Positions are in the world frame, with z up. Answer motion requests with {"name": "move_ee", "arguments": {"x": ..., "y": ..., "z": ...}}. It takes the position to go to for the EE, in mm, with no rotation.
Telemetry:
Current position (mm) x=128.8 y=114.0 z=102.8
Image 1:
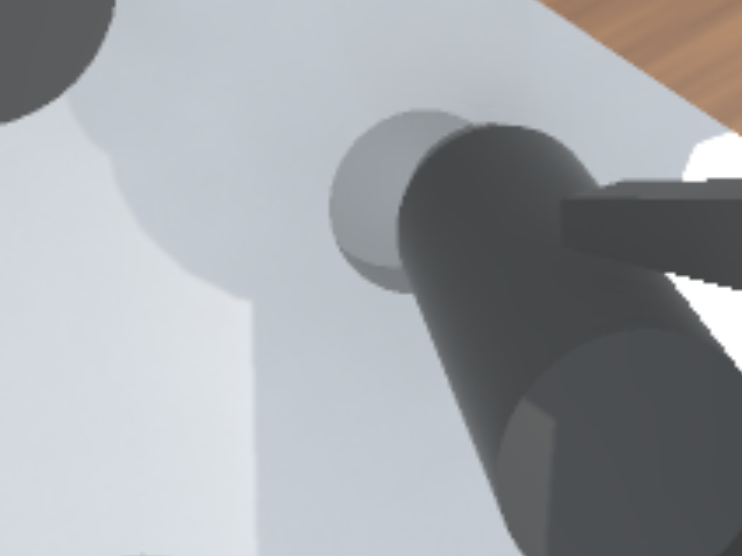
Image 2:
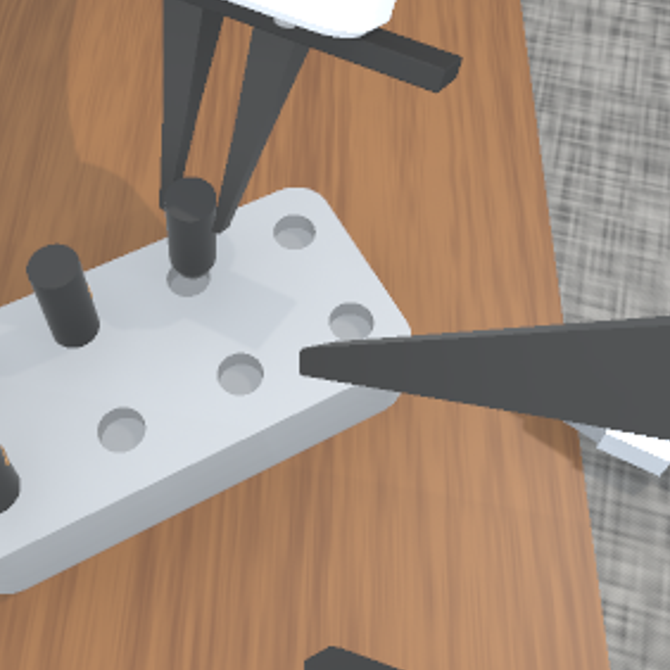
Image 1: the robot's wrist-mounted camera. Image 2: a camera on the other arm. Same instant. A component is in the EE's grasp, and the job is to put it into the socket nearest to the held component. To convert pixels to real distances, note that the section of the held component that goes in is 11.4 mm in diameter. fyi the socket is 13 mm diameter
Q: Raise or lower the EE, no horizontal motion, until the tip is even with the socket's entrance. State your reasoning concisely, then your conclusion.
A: Now at x=128.8 y=114.0 z=102.8
Move by x=0.0 y=0.0 z=-0.7
x: 128.8 + 0.0 = 128.8
y: 114.0 + 0.0 = 114.0
z: 102.8 - 0.7 = 102.1
Final answer: {"name": "move_ee", "arguments": {"x": 128.8, "y": 114.0, "z": 102.1}}
